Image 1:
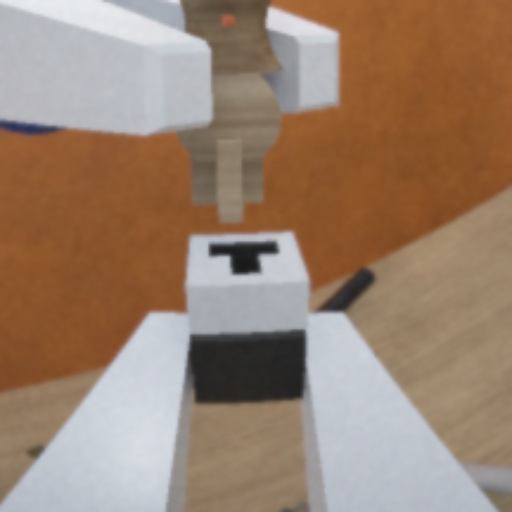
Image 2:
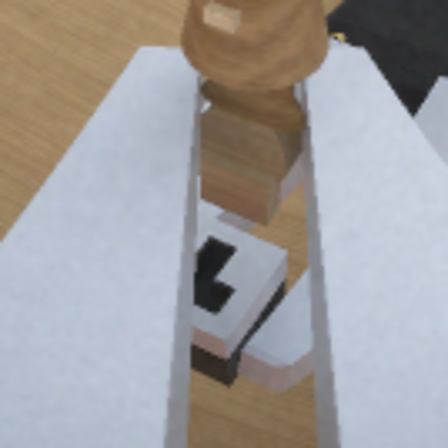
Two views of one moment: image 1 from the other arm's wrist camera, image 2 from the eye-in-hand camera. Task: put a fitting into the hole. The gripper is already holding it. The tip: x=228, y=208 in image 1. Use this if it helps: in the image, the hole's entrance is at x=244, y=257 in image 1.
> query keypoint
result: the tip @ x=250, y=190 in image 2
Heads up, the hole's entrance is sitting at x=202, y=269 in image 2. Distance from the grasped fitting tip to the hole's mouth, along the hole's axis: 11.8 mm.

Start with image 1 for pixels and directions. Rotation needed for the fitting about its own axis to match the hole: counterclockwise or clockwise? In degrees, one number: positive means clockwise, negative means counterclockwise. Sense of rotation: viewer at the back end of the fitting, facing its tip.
2
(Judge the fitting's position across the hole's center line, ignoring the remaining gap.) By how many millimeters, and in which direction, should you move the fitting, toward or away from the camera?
8.9 mm away from the camera
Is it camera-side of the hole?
Yes.
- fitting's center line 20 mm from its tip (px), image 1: x=226, y=53
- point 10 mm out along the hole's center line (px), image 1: x=243, y=196
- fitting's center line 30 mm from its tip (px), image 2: x=255, y=33
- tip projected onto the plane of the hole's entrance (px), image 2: x=251, y=232
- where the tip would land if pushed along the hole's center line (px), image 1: x=230, y=286
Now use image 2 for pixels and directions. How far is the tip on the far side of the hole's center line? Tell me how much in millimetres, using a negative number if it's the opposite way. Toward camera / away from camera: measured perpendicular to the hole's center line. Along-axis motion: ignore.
6.1
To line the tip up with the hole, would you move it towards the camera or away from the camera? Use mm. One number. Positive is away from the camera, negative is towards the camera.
-6.1
